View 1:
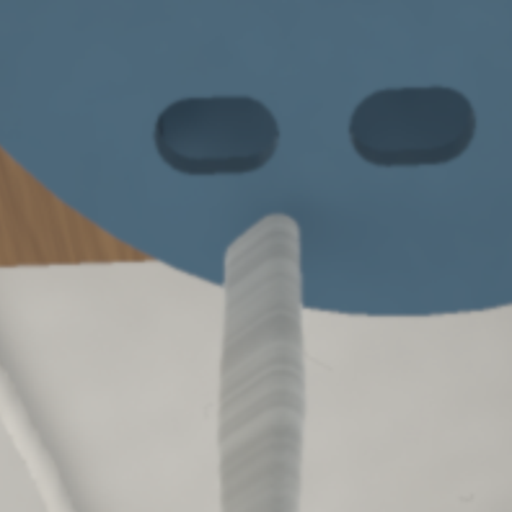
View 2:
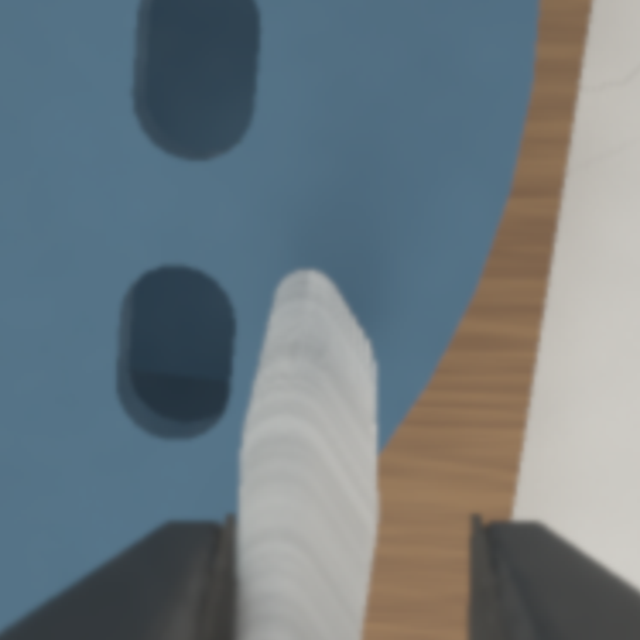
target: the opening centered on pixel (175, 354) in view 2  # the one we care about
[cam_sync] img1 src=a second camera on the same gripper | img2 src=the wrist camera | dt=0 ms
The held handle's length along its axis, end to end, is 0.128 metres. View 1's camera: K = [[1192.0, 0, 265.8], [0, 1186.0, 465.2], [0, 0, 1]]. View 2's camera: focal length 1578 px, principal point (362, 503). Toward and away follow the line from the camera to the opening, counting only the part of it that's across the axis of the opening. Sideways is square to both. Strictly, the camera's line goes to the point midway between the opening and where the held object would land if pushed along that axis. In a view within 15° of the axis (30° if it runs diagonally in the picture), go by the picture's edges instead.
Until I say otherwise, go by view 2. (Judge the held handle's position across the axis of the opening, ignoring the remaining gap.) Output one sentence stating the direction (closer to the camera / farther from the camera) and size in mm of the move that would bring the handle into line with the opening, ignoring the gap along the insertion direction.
Move it 11.8 mm farther from the camera.
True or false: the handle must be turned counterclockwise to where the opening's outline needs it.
False
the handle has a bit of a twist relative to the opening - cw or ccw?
ccw
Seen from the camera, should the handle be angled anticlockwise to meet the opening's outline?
No
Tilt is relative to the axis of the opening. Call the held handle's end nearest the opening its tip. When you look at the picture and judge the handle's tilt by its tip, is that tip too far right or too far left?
The tip is too far left.
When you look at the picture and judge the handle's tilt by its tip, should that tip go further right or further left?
The tip should go further right.
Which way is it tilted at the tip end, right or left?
left
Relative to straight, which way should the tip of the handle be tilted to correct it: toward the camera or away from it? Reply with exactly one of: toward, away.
toward
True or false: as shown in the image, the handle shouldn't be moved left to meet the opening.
False
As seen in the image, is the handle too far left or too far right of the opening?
Too far right
